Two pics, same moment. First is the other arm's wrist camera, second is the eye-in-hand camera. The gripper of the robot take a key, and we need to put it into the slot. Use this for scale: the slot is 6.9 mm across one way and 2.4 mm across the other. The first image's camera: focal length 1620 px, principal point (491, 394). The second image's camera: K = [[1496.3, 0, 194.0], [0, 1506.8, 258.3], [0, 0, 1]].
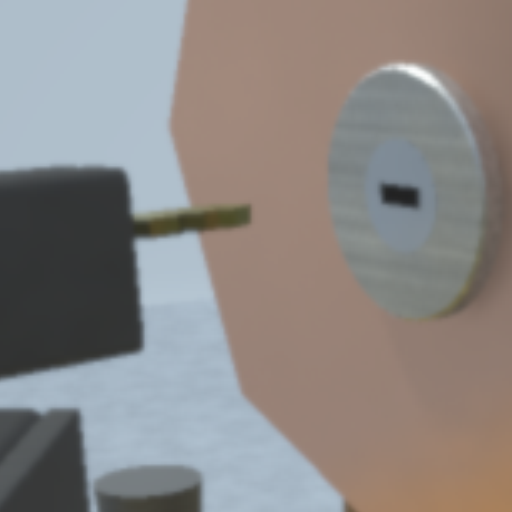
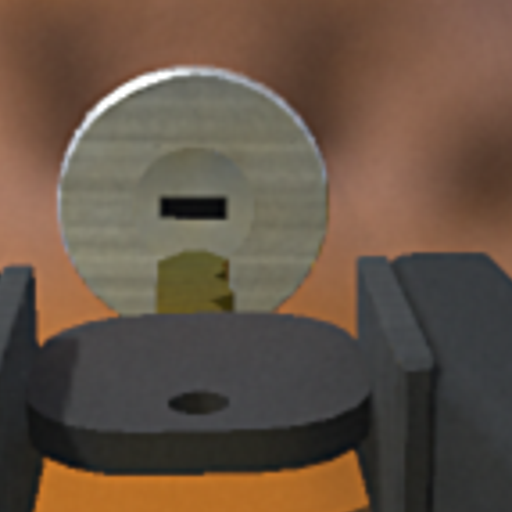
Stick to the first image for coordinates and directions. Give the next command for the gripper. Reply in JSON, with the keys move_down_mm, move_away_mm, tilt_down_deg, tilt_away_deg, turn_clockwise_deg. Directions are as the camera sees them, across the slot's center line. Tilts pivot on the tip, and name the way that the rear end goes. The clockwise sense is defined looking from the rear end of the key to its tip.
{"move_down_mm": 0.1, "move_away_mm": 0.0, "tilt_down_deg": 0, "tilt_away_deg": 0, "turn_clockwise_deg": 2}
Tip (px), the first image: (245, 213)
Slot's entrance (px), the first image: (400, 195)
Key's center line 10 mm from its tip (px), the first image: (158, 224)
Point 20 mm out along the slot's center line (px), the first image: (244, 215)
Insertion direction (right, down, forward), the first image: [0.75, -0.18, 0.63]
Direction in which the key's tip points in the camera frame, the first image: [0.75, -0.18, 0.63]
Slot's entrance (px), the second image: (193, 207)
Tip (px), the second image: (195, 261)
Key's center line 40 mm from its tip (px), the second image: (199, 439)
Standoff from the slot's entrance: 19.9 mm
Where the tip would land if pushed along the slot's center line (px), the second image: (193, 206)
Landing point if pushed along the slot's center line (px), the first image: (400, 194)
